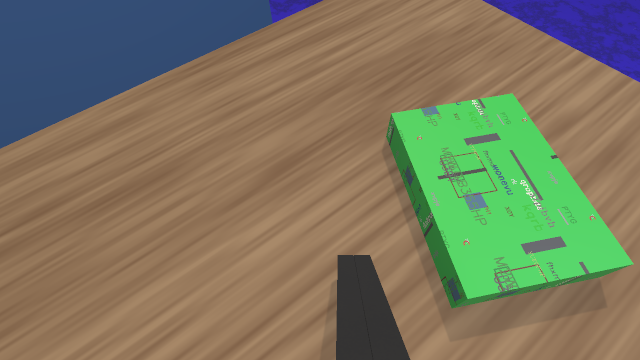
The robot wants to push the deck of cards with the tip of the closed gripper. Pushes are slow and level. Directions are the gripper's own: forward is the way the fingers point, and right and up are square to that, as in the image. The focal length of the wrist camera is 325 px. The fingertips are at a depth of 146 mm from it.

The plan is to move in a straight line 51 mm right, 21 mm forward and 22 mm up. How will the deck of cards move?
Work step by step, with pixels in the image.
The push goes from [353, 268] to [455, 207].
In the image, it goes mostly right.
The center of mass is at [485, 187].
The push's line passes through the center of mass.
Pushing right, through the center of mass, slides it with almost no turn.
Answer: It slides along with almost no turn.
